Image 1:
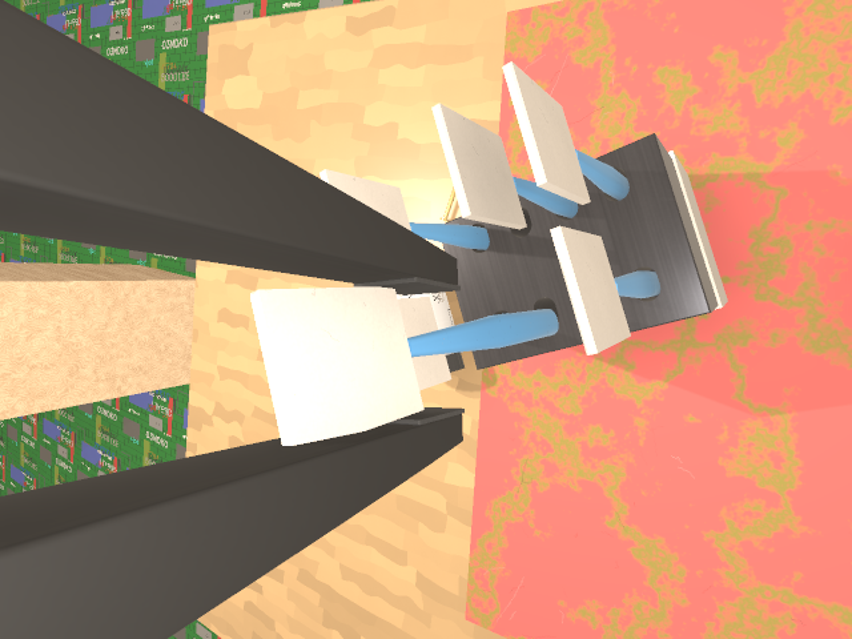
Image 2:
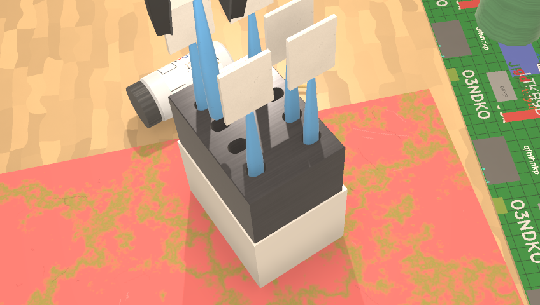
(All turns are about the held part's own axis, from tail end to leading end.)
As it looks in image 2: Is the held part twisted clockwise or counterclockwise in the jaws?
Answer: counterclockwise
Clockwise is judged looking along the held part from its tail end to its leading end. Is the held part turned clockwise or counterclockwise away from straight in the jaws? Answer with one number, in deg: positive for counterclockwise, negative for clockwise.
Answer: 11
